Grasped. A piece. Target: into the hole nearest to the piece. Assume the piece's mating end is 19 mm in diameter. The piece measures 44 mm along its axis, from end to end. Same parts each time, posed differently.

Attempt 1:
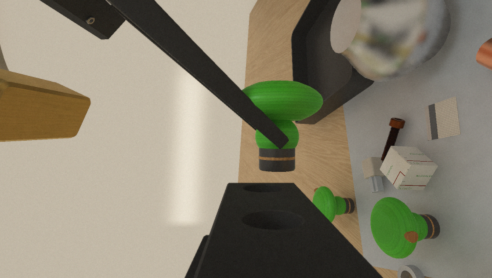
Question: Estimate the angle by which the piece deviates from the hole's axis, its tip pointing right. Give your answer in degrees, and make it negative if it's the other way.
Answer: 0.0

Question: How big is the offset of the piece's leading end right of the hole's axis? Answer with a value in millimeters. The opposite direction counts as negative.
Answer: +7.4

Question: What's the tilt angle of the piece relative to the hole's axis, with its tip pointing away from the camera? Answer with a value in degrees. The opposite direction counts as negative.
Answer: 0.0

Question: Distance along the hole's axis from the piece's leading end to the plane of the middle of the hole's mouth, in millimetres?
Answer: 11.1 mm

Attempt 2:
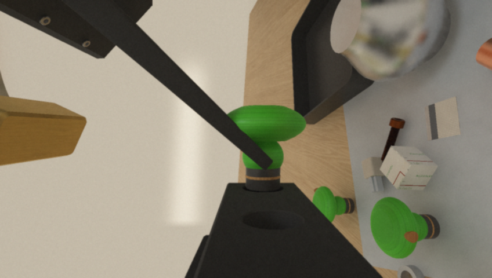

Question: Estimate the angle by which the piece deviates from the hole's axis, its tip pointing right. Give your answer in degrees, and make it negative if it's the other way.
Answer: 0.0

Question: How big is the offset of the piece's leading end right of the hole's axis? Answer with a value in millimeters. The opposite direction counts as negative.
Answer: 0.0

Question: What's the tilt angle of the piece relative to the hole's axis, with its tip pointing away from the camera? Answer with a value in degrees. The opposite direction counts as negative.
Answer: 0.0

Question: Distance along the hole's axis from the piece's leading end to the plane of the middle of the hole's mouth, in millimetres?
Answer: 0.1 mm

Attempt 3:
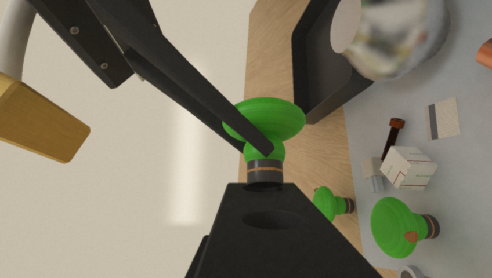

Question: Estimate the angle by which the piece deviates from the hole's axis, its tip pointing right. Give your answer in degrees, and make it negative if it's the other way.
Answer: +1.5

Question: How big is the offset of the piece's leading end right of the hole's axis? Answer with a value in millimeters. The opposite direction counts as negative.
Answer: +1.2

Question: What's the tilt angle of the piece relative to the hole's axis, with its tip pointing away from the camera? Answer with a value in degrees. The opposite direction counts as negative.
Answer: -20.7

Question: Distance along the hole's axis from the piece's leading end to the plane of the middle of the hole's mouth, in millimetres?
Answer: 3.4 mm

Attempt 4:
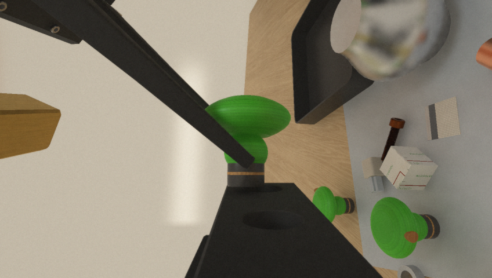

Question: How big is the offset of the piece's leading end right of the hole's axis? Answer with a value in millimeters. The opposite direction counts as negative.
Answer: -9.1

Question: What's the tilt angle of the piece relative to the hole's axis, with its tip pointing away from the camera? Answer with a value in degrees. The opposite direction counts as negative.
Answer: -8.5

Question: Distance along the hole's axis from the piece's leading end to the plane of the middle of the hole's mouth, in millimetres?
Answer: 3.2 mm

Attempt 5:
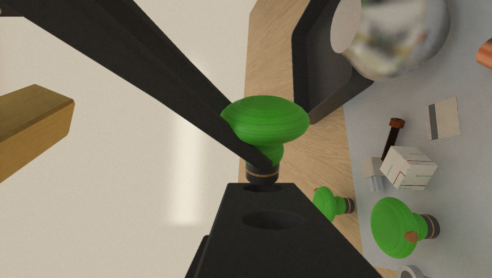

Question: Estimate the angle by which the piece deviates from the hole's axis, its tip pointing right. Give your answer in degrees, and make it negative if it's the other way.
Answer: -1.7

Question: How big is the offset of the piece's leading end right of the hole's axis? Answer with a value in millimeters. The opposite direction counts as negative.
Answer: -0.6

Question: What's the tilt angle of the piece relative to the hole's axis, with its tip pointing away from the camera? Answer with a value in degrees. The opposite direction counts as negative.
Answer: +23.1

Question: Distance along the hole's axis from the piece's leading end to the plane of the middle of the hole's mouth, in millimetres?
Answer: 5.3 mm

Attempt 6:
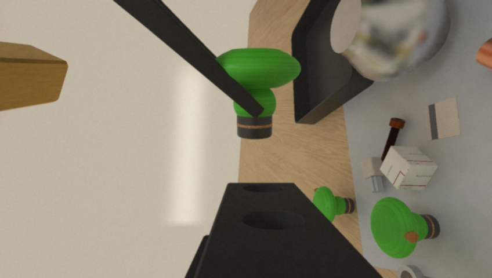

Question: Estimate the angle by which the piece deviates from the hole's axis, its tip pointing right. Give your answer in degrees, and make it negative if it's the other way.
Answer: -0.5

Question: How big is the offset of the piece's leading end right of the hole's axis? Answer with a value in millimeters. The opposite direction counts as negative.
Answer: -4.6

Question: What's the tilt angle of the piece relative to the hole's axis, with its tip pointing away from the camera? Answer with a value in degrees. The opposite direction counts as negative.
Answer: +12.1

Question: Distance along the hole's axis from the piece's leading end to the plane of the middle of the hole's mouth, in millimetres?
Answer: 28.9 mm

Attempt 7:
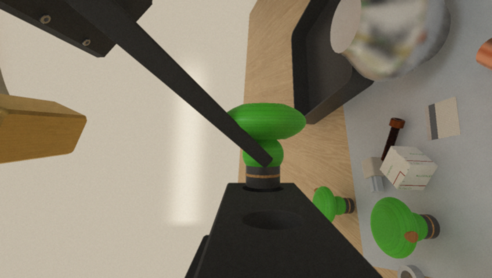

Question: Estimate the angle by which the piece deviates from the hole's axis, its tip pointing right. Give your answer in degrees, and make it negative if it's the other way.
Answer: -0.2

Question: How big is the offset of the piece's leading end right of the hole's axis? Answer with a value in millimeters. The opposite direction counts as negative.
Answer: -0.1

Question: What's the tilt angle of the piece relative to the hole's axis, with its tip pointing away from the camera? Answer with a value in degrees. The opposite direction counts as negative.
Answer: +0.1

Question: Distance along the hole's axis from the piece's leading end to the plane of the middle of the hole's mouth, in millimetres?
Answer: 1.2 mm

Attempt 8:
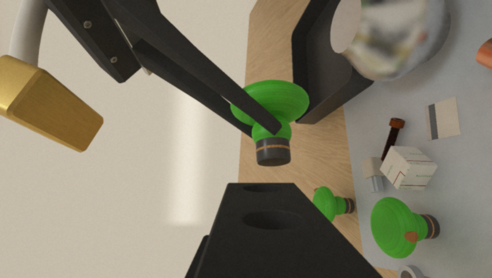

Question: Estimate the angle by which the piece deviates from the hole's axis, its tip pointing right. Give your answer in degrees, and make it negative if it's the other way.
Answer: +4.0

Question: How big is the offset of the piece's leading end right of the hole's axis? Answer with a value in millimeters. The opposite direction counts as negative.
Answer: +6.0

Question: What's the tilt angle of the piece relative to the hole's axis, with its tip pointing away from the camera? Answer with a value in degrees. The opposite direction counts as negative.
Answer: -21.1

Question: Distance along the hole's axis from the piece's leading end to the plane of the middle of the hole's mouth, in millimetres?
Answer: 14.0 mm
